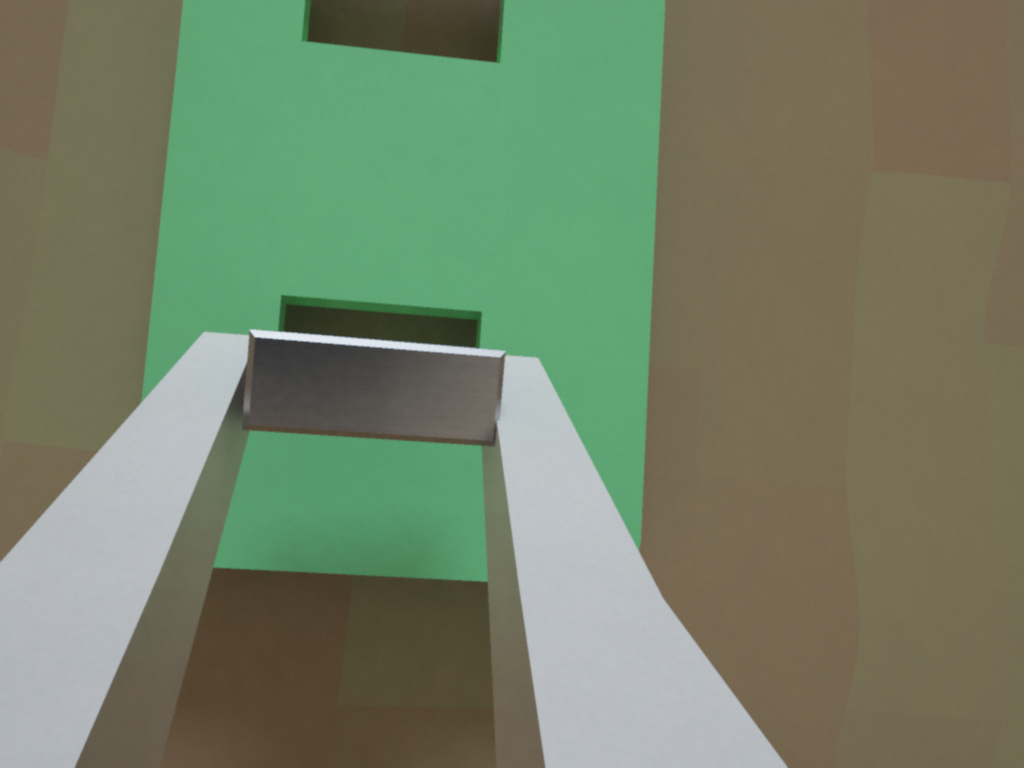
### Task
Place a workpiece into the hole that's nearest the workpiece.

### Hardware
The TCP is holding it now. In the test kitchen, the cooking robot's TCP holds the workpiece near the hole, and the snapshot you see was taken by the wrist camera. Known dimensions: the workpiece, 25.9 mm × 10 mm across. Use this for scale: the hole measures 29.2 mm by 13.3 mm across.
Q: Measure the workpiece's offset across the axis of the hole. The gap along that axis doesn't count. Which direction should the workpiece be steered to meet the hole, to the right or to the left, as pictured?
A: It should be steered to the right.

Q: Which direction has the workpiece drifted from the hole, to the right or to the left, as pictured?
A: It has drifted to the left.

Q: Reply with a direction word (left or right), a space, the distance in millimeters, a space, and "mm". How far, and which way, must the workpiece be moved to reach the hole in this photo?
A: right 1.7 mm

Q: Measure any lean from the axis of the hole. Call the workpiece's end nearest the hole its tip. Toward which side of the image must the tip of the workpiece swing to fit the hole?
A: Right

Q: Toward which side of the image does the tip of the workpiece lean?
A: Left

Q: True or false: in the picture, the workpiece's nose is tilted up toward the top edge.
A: True

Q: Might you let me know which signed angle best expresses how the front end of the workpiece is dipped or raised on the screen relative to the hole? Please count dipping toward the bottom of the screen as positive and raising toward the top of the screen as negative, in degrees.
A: -9°

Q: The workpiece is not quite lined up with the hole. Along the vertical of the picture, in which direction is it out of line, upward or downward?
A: Downward

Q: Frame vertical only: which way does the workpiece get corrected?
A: Toward the top
